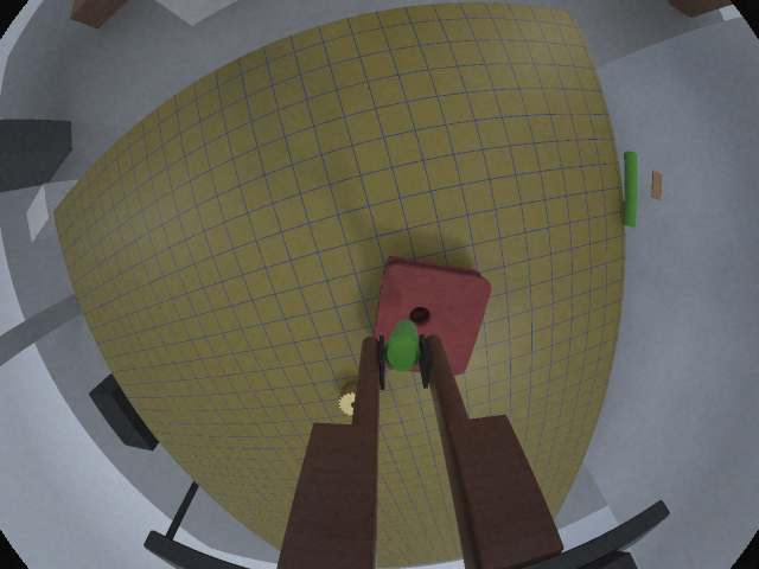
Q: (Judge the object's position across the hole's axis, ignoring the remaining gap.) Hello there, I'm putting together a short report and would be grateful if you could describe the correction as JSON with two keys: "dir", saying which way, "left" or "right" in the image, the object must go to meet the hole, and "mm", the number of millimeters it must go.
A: {"dir": "right", "mm": 13.5}
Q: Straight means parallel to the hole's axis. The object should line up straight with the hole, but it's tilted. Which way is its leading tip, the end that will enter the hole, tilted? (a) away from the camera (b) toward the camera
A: a
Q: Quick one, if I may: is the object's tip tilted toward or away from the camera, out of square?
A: Away
